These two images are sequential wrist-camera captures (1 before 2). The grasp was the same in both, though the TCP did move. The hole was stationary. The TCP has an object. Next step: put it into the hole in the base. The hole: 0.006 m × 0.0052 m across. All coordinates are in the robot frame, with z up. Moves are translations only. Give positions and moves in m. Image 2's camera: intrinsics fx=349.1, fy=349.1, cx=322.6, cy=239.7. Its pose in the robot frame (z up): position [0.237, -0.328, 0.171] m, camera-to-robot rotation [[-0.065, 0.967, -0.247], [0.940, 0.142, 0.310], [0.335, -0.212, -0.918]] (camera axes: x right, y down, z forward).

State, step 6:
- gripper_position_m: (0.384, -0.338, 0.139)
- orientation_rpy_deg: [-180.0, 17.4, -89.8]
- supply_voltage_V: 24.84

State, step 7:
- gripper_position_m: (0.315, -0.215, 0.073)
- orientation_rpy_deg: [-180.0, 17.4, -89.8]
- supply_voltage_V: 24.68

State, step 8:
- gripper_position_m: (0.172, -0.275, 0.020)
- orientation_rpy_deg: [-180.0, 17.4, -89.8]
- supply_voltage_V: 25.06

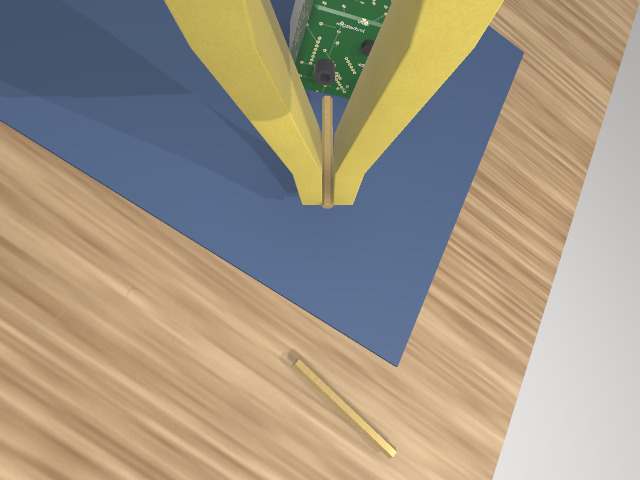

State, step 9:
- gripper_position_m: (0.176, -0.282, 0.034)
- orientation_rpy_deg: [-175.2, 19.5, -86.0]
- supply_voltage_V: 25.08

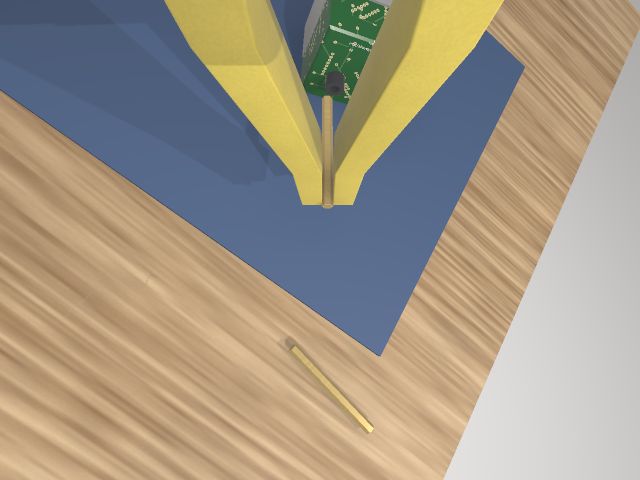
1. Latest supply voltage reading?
25.08 V
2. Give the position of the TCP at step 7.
(0.315, -0.215, 0.073)
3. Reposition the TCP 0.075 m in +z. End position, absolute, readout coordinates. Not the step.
(0.176, -0.282, 0.109)
